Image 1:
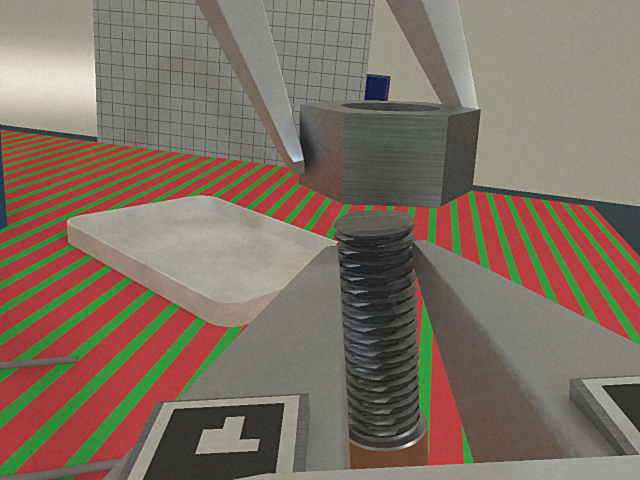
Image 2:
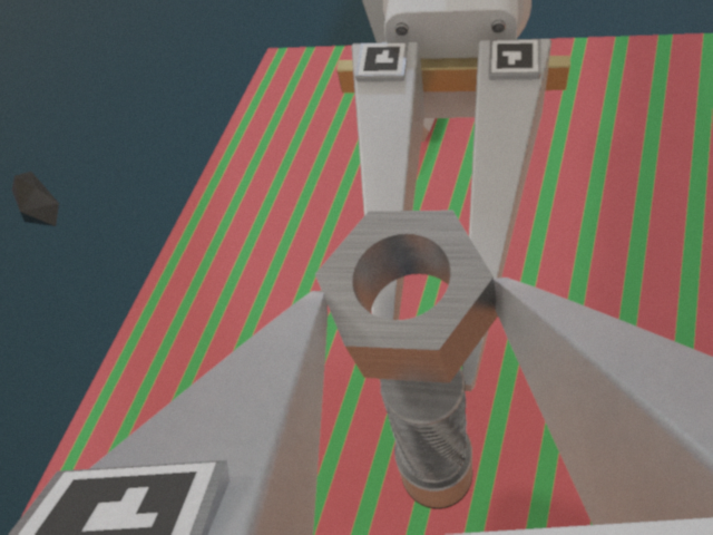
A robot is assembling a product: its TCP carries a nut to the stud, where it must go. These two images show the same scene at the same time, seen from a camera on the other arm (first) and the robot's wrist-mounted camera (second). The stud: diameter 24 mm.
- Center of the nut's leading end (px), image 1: (385, 188)
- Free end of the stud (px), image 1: (373, 219)
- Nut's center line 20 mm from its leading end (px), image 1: (389, 108)
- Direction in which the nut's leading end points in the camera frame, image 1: [-0.03, 0.95, 0.30]
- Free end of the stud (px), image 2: (421, 382)
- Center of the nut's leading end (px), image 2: (414, 313)
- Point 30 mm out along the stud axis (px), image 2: (414, 335)
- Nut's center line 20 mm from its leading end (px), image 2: (401, 276)
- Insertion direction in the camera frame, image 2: [0.14, 0.51, 0.85]
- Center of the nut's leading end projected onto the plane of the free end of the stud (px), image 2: (417, 333)
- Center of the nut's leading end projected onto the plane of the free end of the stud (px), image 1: (386, 233)
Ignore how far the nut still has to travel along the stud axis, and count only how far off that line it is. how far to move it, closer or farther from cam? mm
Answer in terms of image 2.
closer, 14.8 mm
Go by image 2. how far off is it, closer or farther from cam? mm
farther, 14.8 mm
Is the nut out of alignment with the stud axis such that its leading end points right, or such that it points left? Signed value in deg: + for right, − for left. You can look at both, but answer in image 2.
5
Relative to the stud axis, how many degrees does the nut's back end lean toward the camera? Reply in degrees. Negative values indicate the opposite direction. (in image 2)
-1
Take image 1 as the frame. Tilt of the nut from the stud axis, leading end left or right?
Left
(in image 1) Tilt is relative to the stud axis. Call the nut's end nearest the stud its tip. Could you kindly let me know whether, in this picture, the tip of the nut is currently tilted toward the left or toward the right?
The tip is tilted toward the left.
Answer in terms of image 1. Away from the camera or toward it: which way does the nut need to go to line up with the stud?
away
